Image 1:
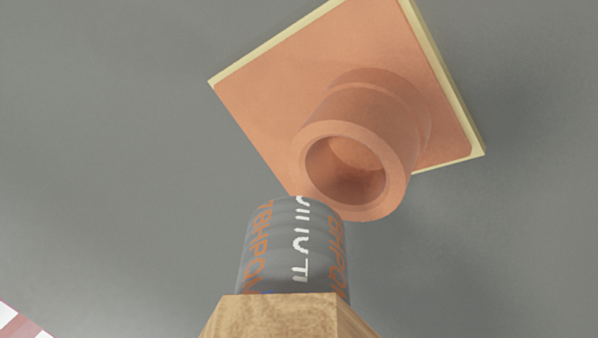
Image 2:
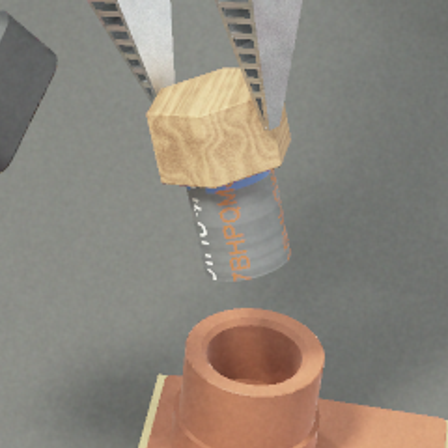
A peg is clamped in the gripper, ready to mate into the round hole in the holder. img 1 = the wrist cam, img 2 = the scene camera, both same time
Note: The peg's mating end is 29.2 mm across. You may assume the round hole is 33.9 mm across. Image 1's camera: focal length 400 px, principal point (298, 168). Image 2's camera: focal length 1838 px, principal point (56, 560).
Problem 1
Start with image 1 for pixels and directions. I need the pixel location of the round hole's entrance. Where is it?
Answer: (342, 175)

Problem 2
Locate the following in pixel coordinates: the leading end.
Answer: (296, 232)

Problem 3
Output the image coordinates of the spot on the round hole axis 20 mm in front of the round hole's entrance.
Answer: (324, 207)

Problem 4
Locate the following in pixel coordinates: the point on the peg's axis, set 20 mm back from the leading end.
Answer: (292, 288)

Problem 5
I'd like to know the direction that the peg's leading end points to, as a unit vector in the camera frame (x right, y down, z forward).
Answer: [0.04, -0.60, 0.80]

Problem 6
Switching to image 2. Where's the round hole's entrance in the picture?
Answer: (254, 350)

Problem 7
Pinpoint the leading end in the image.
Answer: (247, 262)

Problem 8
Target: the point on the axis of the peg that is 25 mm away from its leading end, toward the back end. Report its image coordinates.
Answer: (232, 192)

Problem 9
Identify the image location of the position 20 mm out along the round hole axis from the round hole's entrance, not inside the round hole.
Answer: (261, 305)

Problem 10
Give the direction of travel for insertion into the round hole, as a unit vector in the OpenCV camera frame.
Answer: [-0.03, 0.70, 0.71]

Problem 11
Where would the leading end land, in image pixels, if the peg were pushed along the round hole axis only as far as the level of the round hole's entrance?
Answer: (234, 363)

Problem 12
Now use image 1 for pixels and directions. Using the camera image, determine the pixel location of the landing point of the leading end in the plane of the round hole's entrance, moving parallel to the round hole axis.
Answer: (343, 153)

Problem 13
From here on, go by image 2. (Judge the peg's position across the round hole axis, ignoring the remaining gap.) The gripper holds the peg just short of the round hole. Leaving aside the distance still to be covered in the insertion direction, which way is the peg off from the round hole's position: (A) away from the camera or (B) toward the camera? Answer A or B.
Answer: B

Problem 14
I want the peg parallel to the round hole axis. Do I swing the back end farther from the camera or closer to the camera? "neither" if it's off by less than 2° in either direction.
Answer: closer

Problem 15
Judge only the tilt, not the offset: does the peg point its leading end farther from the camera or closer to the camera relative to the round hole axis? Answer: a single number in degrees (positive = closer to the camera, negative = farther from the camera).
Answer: 12.6

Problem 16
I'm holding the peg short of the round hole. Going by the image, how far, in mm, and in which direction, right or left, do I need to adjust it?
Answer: 6.5 mm, right

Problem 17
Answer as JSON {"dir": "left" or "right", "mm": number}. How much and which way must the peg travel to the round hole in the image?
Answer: {"dir": "right", "mm": 6.5}

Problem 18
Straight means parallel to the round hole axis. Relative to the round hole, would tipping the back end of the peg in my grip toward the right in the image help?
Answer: Yes

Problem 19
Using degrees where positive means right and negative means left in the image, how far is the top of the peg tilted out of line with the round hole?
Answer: -17.7°

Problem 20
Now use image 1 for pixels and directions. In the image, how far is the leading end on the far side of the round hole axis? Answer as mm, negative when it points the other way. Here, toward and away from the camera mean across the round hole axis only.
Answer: -10.0

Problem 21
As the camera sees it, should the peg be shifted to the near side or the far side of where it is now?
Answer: the far side
